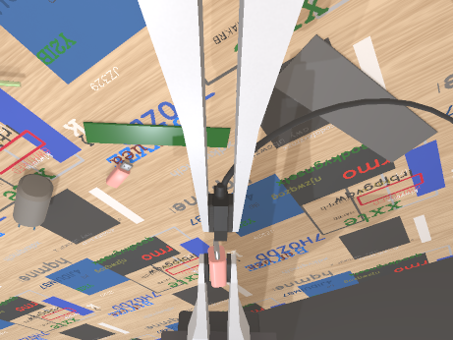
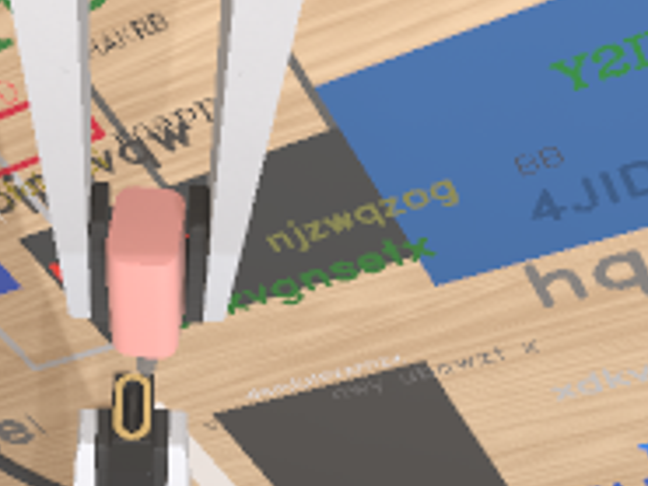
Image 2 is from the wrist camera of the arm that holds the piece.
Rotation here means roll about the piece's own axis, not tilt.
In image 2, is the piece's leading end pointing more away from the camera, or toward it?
away
